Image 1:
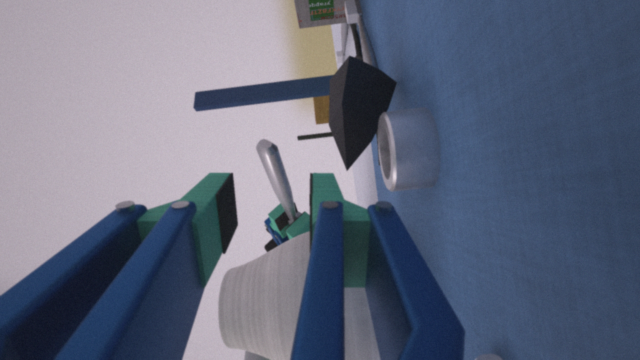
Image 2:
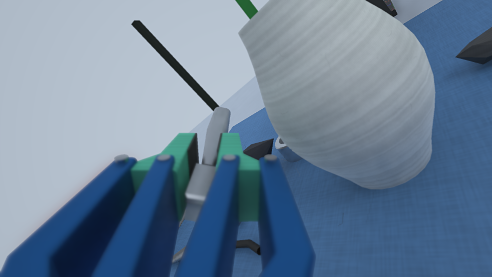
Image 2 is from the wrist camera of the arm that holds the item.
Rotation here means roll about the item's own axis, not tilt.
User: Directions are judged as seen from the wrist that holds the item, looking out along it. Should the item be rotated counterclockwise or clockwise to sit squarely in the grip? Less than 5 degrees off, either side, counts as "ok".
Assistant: Counterclockwise
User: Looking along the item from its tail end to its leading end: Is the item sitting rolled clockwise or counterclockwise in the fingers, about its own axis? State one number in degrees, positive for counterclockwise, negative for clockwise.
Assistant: -12
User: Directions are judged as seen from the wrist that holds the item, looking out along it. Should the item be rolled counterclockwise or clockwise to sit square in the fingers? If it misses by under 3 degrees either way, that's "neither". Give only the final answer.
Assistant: Counterclockwise
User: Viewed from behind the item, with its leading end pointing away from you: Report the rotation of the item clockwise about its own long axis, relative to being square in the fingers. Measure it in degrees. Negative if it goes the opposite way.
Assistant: 12
